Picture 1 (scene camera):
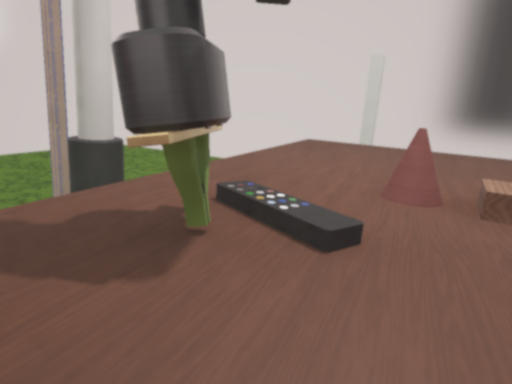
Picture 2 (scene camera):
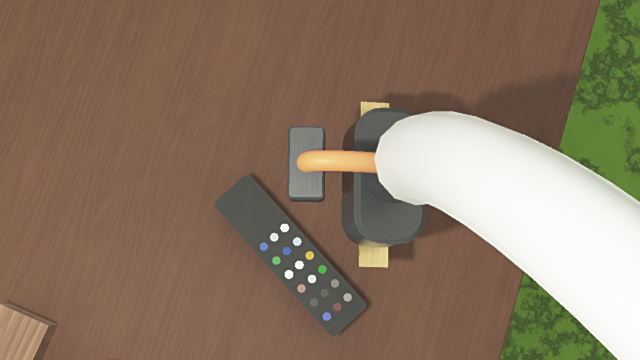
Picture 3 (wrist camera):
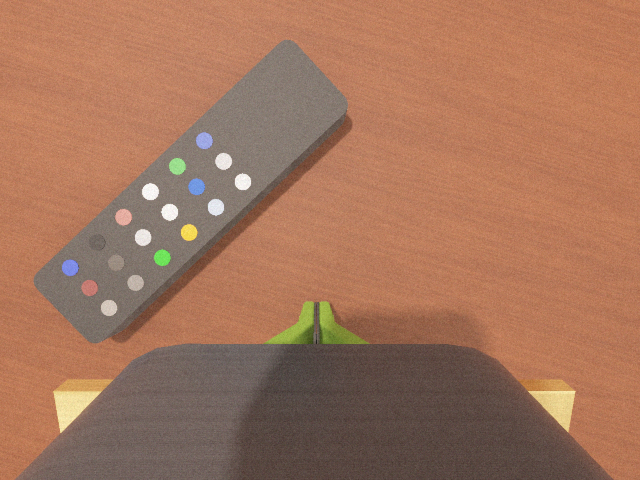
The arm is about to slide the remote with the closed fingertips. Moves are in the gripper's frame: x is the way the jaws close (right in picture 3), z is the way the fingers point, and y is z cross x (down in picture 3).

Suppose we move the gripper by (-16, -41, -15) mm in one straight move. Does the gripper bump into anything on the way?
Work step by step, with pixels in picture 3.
Path of the gripper's tip: (316, 317) to (276, 237)
Height above the table: 6 mm to 27 mm
Nothing is in the way.
Answer: No.

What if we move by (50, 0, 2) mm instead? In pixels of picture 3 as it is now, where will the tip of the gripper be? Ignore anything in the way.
(421, 315)

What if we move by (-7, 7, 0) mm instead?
(300, 331)
